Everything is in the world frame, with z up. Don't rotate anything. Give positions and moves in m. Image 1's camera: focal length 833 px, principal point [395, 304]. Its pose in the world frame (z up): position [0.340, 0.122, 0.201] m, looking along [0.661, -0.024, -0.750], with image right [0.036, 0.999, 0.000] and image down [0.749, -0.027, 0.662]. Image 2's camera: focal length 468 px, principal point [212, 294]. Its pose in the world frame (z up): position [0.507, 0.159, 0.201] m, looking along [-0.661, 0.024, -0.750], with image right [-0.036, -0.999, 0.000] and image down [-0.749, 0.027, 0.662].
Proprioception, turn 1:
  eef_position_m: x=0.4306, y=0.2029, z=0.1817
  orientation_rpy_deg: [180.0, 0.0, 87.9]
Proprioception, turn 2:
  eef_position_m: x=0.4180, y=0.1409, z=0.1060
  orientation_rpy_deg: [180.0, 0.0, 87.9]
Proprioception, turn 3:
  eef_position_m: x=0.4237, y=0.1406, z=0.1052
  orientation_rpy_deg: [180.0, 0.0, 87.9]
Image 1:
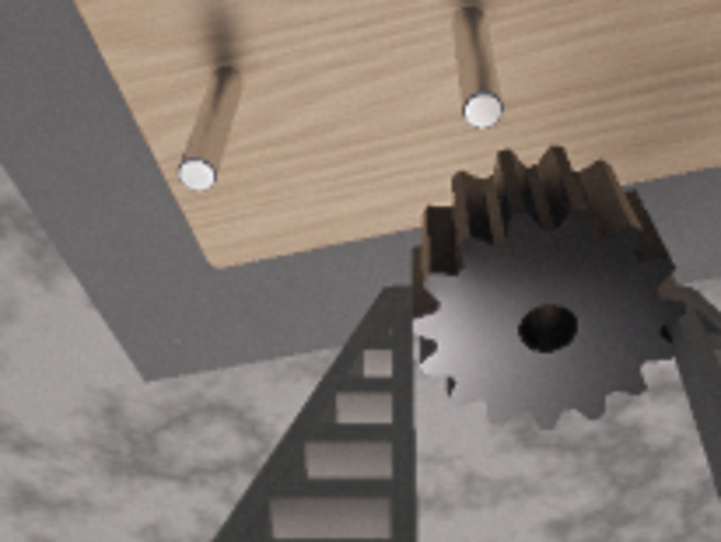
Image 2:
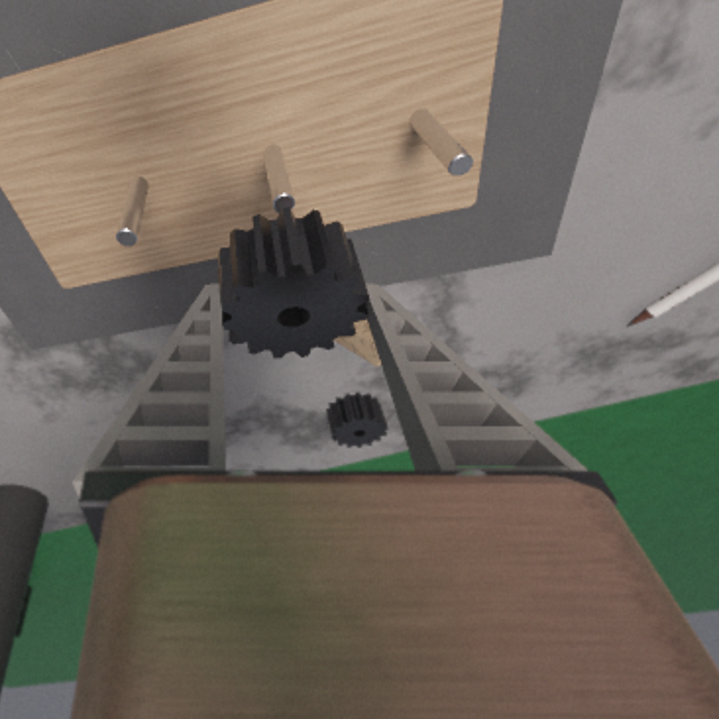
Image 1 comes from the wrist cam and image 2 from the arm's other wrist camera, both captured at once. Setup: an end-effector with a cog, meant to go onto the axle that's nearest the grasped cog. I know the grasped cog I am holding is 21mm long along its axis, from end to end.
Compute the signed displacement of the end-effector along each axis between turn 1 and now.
x=-0.0069, y=-0.0623, z=-0.0765
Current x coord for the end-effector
0.4237 m
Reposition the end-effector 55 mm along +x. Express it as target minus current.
x=0.0550, y=0.0000, z=0.0000
